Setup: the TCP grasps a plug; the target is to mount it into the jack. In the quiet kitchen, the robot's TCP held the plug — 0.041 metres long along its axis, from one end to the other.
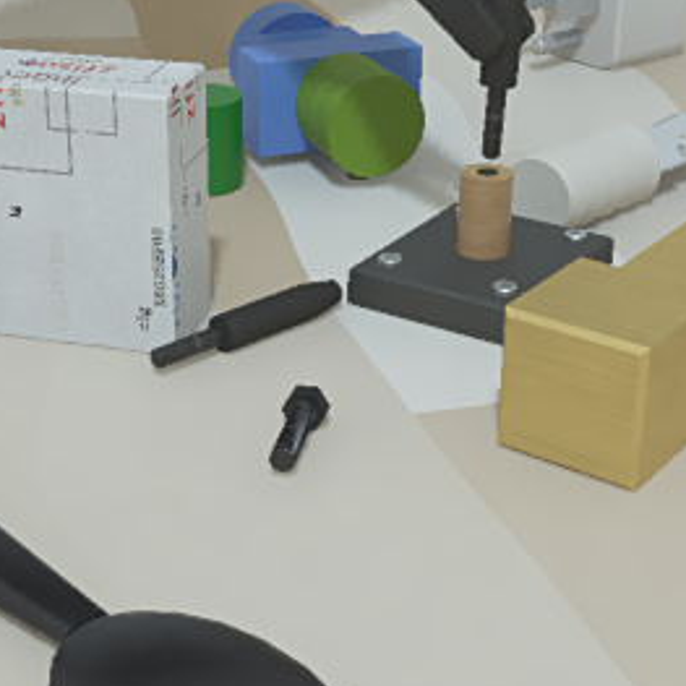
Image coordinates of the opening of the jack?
(487, 172)
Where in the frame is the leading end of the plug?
(490, 157)
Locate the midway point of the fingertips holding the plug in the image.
(508, 47)
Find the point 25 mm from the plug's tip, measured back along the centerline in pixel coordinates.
(504, 22)
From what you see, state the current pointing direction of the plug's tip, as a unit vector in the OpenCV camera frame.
[-0.03, 0.88, 0.47]
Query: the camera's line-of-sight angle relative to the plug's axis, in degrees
68 degrees
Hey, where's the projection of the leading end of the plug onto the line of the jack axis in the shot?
(487, 165)
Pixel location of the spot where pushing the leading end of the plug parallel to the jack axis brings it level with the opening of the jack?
(490, 163)
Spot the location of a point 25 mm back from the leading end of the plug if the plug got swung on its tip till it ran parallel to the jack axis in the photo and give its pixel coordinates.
(498, 20)
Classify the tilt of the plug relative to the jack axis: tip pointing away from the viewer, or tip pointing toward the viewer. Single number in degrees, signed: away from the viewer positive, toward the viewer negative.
3
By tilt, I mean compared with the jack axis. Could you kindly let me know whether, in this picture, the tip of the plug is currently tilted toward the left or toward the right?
The tip is tilted toward the left.
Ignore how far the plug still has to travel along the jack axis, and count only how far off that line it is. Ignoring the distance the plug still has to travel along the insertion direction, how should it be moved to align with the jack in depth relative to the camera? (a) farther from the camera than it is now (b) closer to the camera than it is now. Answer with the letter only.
b
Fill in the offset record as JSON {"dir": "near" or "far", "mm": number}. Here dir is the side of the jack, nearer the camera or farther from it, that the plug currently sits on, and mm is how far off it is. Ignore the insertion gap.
{"dir": "far", "mm": 5}
